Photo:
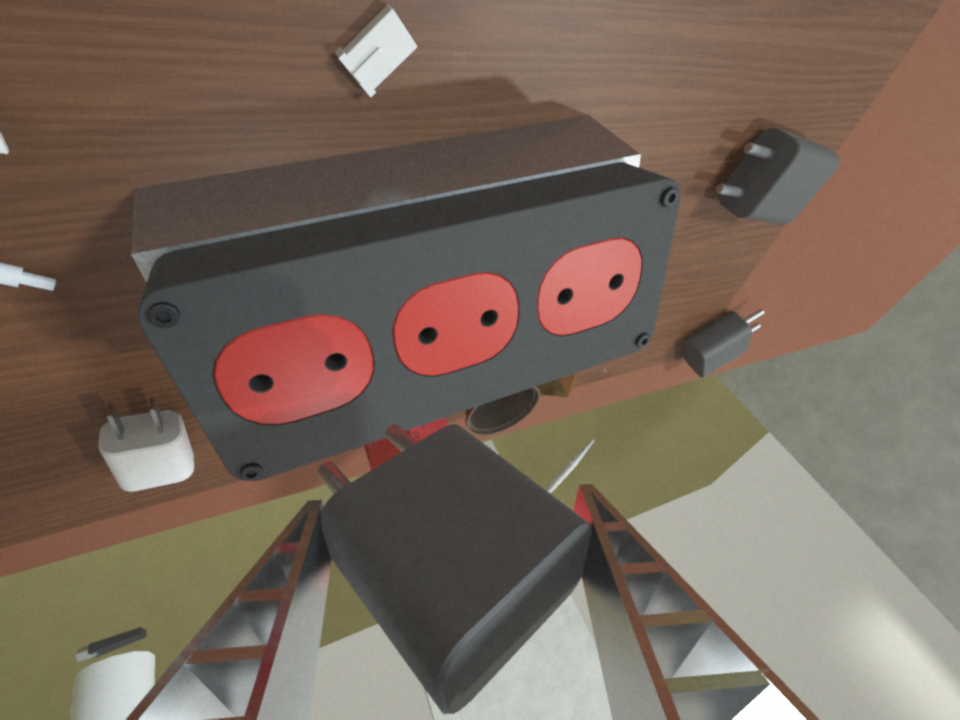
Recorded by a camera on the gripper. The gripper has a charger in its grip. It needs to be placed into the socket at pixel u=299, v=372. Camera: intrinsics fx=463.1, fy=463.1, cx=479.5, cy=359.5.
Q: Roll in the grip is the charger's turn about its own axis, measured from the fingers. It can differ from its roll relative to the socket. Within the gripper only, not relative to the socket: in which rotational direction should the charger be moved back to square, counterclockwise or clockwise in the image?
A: Clockwise
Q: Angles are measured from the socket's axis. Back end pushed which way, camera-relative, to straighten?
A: Away from the camera.
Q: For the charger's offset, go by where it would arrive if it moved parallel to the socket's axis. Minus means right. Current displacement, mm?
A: -10 mm
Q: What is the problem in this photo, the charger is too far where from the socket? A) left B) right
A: B
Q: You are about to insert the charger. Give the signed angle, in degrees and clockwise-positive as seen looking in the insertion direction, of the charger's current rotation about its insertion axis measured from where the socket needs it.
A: +4.0°
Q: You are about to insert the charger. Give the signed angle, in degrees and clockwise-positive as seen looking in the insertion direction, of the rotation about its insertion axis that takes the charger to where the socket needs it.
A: -4.0°
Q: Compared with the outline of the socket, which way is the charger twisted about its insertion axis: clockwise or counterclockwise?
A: It's twisted clockwise.
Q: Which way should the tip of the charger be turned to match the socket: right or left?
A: Right
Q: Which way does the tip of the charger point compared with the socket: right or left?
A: Left
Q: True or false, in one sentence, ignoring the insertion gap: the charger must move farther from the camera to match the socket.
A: False, it must not move farther from the camera.
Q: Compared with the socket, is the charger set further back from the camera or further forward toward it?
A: Further back
